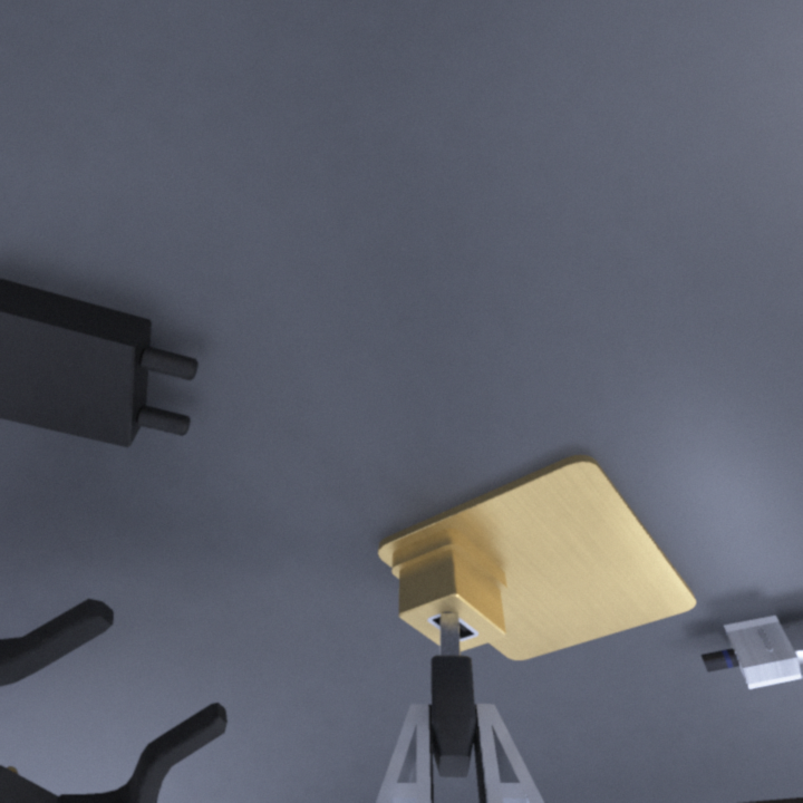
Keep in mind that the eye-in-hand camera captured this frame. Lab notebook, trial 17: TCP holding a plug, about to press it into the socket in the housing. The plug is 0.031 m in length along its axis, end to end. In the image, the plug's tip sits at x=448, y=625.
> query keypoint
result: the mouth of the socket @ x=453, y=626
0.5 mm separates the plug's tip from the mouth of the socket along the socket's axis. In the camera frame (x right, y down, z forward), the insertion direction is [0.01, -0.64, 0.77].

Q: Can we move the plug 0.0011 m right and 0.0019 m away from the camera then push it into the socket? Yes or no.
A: No. Roll the plug 34° counterclockwise, as seen from its back end. Then make that move, and guide it straight in.
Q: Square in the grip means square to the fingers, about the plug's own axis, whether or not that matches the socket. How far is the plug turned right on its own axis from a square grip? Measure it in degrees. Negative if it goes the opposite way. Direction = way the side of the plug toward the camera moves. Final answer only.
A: 0
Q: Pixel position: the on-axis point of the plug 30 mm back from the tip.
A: x=453, y=759
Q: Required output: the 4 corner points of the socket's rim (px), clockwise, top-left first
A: x=431, y=619, x=448, y=613, x=475, y=634, x=458, y=639
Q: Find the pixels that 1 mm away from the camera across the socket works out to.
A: 2.0
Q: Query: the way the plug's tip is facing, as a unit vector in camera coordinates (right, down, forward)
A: [0.03, -0.61, 0.79]
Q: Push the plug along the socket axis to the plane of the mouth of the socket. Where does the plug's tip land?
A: x=448, y=623
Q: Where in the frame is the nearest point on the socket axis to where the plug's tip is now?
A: x=453, y=628
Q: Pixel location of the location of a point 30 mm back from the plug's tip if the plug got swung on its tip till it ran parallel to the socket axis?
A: x=456, y=761
